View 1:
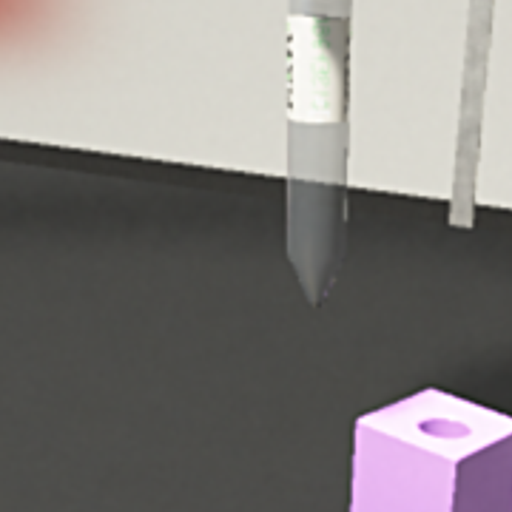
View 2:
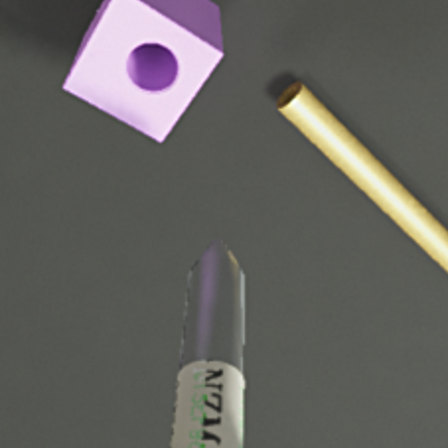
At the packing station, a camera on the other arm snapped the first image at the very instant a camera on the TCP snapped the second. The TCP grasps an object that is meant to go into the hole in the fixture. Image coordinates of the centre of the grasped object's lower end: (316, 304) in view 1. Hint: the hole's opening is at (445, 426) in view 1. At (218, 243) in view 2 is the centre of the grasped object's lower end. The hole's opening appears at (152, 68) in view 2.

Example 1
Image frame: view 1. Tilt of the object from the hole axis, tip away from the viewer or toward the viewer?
Toward
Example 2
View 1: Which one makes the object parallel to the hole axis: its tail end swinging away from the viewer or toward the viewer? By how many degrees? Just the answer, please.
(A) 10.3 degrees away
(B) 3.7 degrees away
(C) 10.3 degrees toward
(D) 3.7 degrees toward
D
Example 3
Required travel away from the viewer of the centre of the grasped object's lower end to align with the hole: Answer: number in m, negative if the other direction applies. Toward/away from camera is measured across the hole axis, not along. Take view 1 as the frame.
+0.016
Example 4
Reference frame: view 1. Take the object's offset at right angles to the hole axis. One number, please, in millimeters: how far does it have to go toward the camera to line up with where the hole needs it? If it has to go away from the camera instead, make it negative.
-16 mm
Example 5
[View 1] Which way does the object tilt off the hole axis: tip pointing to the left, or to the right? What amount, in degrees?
Right, 1.6 degrees
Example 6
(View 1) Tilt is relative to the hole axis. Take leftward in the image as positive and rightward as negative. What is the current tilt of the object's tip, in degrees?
-1.6°
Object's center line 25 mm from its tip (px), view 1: (317, 206)
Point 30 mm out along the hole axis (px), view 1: (454, 328)
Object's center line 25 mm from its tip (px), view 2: (214, 310)
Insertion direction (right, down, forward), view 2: [0.00, -0.61, 0.80]
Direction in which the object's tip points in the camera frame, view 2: [0.06, -0.63, 0.77]
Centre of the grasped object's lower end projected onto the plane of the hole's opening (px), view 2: (215, 169)
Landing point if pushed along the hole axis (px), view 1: (310, 440)
